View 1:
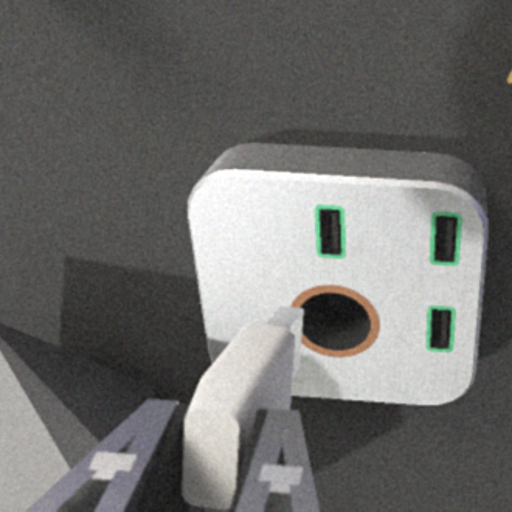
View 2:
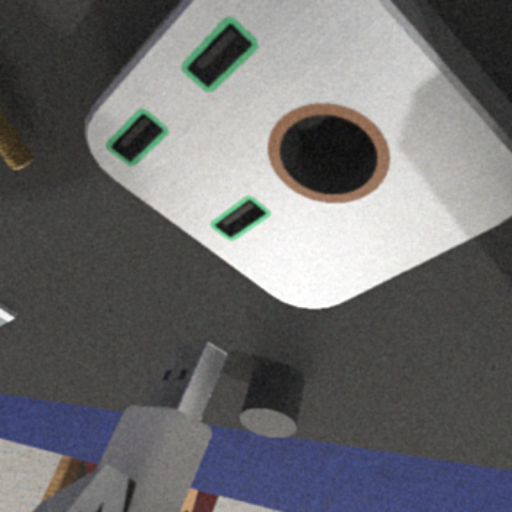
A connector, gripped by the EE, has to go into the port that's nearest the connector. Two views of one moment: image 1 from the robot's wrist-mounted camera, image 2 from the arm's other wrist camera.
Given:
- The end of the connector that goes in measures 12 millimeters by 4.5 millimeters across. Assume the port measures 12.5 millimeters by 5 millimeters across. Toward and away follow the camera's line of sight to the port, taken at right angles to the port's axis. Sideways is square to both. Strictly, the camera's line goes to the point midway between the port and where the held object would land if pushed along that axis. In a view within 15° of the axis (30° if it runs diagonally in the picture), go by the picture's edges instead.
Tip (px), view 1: (289, 337)
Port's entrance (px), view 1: (330, 232)
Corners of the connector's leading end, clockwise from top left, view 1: (279, 304), (303, 308), (299, 369), (275, 366)
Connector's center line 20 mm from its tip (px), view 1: (248, 401)
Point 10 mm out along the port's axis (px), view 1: (321, 258)
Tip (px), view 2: (199, 349)
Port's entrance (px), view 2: (239, 219)
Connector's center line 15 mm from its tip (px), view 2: (160, 435)
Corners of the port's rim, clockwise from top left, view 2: (213, 225), (249, 198), (267, 213), (230, 238)
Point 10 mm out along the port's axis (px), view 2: (227, 253)
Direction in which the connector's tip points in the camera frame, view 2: [0.31, -0.81, 0.50]
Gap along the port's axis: 33 mm
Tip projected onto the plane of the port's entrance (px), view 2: (245, 219)
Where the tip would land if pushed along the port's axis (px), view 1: (327, 235)

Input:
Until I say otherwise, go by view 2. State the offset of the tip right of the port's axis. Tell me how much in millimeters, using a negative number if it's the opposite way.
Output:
1

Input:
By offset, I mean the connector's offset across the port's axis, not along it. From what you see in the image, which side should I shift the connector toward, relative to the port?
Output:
The left

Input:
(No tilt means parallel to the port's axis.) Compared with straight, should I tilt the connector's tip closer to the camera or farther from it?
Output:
Farther from the camera.

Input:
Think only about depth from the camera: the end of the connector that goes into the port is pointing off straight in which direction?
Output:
Toward the camera

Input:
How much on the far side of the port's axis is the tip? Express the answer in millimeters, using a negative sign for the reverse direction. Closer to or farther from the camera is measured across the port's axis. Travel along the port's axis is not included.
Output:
-1

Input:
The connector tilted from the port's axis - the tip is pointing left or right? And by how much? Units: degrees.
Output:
5° right

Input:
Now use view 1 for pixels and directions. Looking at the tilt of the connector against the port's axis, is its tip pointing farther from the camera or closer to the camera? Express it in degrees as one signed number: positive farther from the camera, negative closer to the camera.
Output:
14
